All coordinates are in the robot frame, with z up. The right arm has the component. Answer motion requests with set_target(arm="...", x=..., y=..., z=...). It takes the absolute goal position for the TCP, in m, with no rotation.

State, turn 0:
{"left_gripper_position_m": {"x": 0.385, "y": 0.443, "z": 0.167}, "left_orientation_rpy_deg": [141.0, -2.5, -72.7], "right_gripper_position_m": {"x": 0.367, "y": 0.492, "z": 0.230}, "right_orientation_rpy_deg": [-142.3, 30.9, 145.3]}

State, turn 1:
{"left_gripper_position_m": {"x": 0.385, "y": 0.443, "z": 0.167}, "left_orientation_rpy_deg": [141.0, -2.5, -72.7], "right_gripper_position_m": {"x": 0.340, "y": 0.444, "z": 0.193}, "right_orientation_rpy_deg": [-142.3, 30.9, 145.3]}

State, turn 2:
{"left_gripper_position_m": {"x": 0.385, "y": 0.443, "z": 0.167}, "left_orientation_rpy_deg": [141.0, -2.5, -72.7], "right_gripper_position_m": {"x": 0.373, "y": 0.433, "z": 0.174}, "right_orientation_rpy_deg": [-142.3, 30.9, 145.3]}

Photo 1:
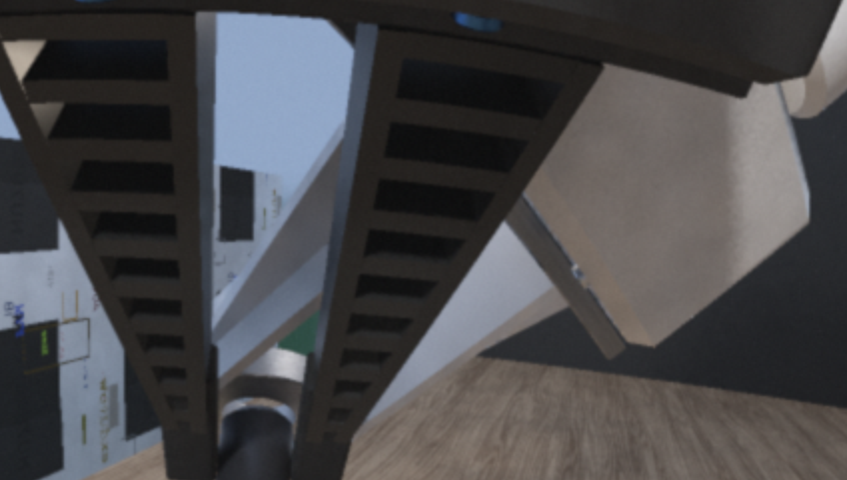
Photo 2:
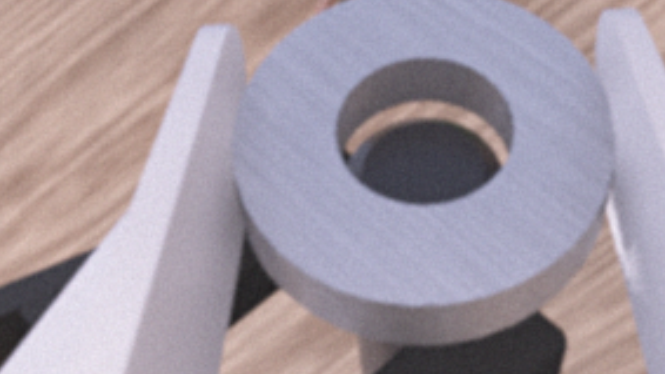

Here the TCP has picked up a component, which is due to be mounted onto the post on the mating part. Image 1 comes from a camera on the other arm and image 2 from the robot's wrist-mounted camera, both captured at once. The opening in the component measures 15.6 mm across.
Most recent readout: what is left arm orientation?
[141.0, -2.5, -72.7]

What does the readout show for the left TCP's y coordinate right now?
0.443 m

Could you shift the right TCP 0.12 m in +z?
set_target(arm="right", x=0.373, y=0.433, z=0.294)
